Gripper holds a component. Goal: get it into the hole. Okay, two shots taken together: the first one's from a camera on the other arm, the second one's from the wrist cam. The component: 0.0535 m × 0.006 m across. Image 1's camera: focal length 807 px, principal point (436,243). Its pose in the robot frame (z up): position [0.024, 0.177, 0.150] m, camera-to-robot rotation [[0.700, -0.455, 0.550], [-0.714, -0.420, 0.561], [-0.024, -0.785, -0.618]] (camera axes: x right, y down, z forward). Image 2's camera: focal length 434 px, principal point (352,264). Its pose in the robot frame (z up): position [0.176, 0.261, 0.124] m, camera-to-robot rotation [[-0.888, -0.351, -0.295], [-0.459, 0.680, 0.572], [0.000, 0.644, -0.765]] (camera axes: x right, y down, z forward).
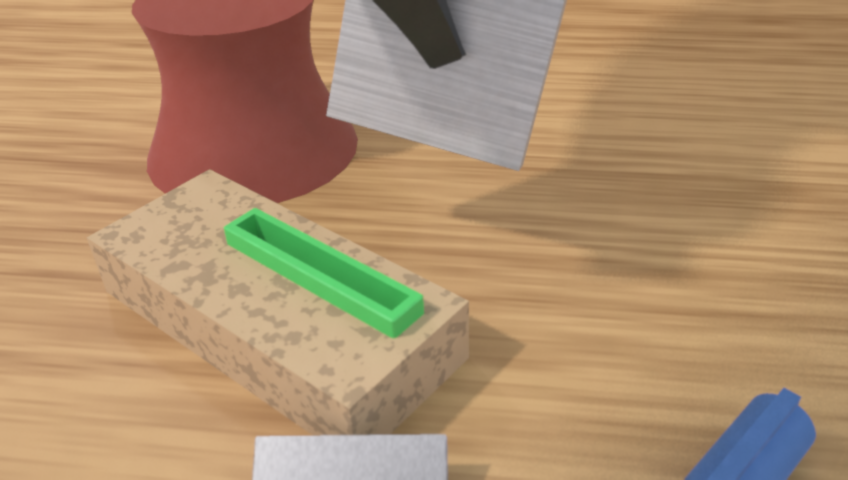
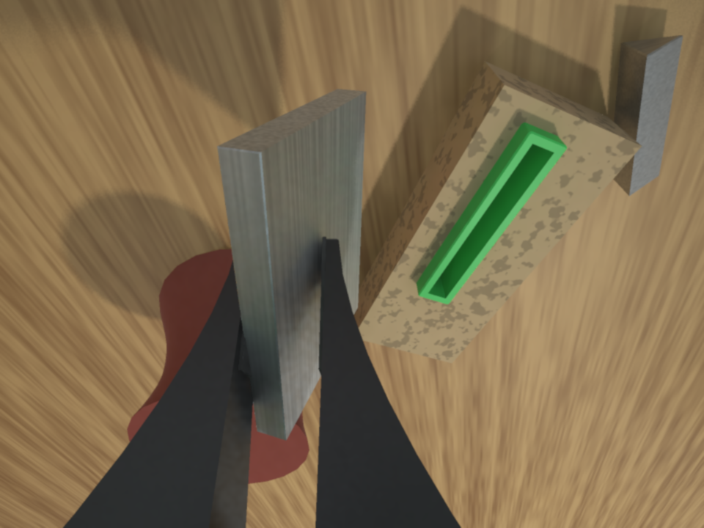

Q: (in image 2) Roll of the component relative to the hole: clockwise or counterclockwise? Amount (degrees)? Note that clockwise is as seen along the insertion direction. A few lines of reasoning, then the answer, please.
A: Across its leading end, its midline runs from (337,210) to (361,214)
Matched to the hole, that would run from (338,205) to (360,218)
So it's rolled about 21° counterclockwise
So: counterclockwise, 21°
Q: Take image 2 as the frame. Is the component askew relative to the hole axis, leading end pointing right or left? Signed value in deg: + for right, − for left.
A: 15
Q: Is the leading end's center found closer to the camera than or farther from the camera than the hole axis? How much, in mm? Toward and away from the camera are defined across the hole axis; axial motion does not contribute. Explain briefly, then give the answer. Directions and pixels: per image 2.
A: Image 2: leading end at (349,212), hole at (483,231)
Image 1: leading end at (423,141), hole at (317,258)
Let g be the gap along the axis, d the offset away from image 2's camera, and s the offset to the right in image 2
s ≈ -31.7 mm
In image 2 it looks -15.4 mm out along the axis: 0.63 g + 0.76 d + 0.15 s = -15.4
In image 1 it looks 32.0 mm across the axis (right is positive): -0.97 d - 0.23 s = 32.0
Solving: g = 13.8 mm, d = -25.5 mm
So: closer, 25.5 mm
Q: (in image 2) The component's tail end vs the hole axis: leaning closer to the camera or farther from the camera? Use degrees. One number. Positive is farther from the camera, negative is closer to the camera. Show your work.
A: Leading end at (349,212)
30 mm back along its center line: (294,279)
If it were straight, that would be at (348,304)
The difference has a component of 29.3 px closer to the camera
At about 4.3 px/mm, that's 29.3 / 4.3 = 6.8 mm
Its tail end leans asin(6.8 / 30) = 13° that way, so its leading end points farther from the camera
So: -13
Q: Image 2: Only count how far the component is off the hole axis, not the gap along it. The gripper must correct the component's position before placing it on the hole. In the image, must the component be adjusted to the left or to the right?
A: To the right
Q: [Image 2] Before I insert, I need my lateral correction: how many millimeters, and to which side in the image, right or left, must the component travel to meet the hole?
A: 31.7 mm, right
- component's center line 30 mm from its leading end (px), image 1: (448,27)
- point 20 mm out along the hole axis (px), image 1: (307,191)
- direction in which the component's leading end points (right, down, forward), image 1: [-0.21, 0.90, 0.38]
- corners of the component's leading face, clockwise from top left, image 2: (337,88), (366,91), (358,306), (336,301)
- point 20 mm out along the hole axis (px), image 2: (502,279)
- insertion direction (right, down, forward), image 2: [0.00, -0.64, 0.77]
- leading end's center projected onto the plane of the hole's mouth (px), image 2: (349,181)
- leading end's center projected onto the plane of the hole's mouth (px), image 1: (425,185)
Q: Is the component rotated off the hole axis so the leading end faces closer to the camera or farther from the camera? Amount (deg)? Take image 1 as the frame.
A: closer, 14°
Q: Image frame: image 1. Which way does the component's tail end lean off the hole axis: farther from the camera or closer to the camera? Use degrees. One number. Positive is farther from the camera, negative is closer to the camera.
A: 14
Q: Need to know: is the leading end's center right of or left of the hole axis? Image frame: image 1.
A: right
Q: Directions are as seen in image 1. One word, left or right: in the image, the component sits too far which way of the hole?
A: right
